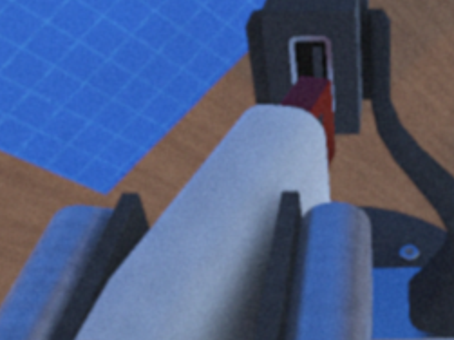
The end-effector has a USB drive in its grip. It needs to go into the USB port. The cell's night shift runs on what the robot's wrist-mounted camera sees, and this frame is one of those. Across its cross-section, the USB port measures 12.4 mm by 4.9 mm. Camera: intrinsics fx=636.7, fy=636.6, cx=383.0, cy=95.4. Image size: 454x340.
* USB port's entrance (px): [312, 77]
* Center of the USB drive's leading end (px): [318, 115]
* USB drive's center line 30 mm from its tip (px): [223, 271]
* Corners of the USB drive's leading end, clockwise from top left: [299, 75], [331, 78], [336, 153], [306, 150]
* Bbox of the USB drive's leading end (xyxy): [299, 75, 336, 153]
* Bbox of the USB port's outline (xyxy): [293, 40, 330, 112]
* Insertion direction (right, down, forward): [-0.01, -0.47, 0.88]
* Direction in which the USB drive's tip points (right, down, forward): [0.22, -0.47, 0.85]
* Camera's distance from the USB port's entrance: 10.0 cm
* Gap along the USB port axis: 13.1 mm
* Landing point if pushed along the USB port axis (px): [325, 73]
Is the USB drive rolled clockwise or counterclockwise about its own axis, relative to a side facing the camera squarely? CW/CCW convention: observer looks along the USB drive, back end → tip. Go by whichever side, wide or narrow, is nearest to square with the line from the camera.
Counterclockwise
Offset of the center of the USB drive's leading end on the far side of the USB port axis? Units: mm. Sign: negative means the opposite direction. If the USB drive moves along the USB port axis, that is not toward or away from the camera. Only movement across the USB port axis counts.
-1.2
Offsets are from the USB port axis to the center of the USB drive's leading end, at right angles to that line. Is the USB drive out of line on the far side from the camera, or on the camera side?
On the camera side, 1.2 mm.
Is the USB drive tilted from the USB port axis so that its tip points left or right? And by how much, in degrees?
Right, 12°
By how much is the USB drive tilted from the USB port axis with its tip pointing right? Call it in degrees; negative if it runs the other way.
+12
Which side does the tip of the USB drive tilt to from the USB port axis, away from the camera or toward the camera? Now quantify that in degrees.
Toward, 4°
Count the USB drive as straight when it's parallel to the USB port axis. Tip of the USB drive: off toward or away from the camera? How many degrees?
Toward, 4°
